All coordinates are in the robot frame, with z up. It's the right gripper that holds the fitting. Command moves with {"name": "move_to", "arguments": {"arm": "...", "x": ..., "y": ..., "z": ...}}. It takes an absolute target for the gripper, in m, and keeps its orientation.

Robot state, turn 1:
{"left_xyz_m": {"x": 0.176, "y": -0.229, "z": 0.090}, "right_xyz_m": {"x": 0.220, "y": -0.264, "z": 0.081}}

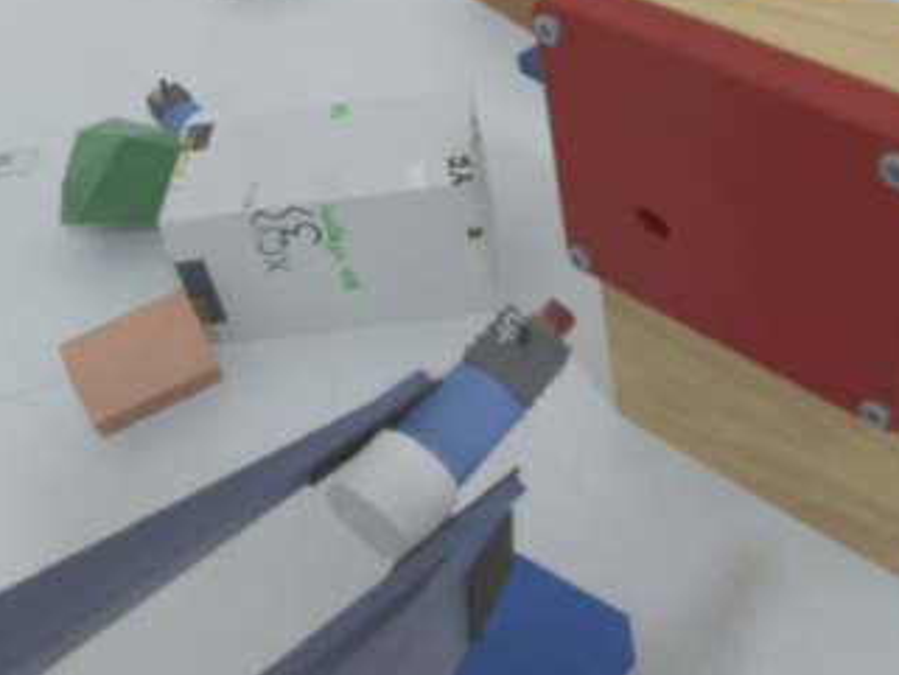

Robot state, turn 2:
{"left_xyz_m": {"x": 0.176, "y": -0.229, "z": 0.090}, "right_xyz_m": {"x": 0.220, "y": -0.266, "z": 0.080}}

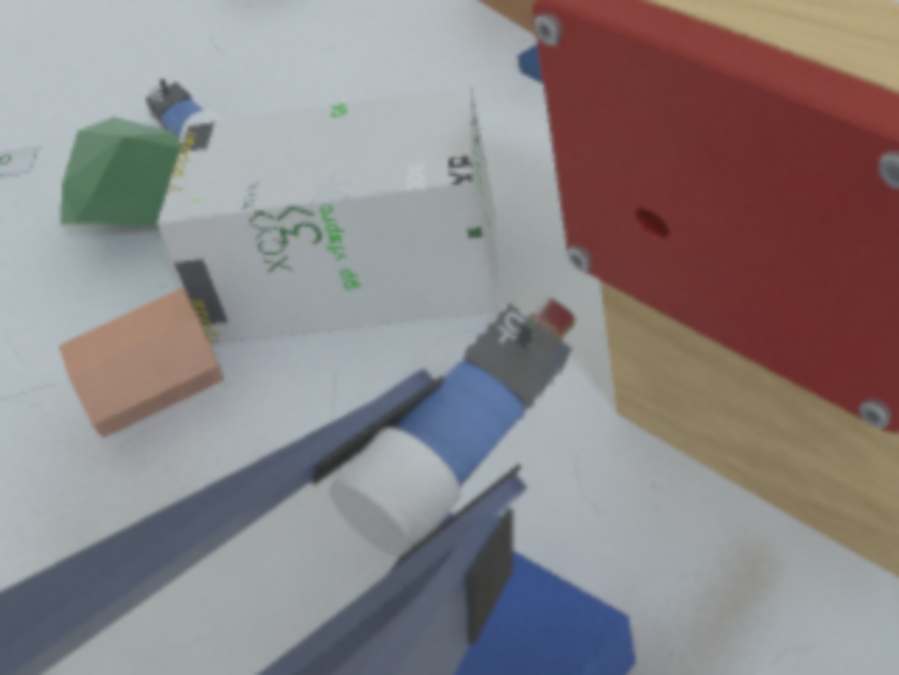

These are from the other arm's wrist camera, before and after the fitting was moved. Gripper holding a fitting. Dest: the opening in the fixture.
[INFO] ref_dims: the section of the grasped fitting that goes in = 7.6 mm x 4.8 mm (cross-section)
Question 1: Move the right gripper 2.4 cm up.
{"name": "move_to", "arguments": {"arm": "right", "x": 0.220, "y": -0.266, "z": 0.104}}
